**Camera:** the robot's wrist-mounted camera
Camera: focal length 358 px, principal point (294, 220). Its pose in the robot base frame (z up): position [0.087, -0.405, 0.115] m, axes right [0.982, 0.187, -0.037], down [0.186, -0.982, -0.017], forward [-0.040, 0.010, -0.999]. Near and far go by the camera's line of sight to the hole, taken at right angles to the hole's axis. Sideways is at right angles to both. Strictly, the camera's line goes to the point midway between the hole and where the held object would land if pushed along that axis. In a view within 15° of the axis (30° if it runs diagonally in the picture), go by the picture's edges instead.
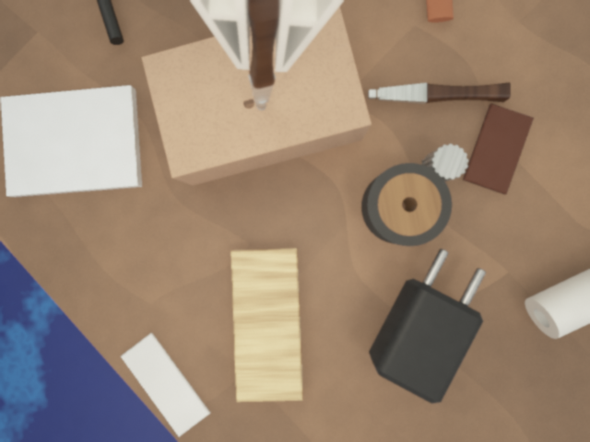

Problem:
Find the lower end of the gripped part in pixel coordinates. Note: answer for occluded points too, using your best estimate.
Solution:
(261, 105)
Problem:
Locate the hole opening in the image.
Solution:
(249, 103)
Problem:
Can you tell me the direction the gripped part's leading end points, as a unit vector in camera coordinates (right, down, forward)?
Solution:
[-0.10, 0.06, 0.99]
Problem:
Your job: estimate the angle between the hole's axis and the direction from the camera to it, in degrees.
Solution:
21.2
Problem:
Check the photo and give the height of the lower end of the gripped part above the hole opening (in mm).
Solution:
0.4
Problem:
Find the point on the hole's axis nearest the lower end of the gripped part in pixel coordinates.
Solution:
(248, 102)
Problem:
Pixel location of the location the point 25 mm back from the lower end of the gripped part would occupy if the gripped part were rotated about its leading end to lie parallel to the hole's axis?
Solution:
(252, 82)
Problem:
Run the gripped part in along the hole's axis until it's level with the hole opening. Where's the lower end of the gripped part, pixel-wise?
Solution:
(261, 106)
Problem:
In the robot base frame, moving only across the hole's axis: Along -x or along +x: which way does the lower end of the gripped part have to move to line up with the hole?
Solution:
-x
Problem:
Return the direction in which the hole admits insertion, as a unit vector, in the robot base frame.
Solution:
[0.00, 0.00, -1.00]
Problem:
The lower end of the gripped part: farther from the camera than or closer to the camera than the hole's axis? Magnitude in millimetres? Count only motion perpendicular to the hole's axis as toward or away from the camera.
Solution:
3.4 mm closer
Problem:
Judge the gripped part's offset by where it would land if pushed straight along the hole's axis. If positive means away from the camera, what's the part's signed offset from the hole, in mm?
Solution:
-3.4 mm
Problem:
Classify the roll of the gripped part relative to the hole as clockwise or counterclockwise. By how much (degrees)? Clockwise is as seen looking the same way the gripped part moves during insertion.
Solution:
2.0° counterclockwise
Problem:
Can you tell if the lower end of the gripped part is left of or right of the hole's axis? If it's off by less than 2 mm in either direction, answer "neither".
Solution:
right
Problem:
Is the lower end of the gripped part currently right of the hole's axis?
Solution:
yes
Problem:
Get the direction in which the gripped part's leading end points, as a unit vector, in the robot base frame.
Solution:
[-0.13, -0.06, -0.99]
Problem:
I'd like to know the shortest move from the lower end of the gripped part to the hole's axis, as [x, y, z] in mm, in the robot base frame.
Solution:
[-5.6, 0.3, 0.0]
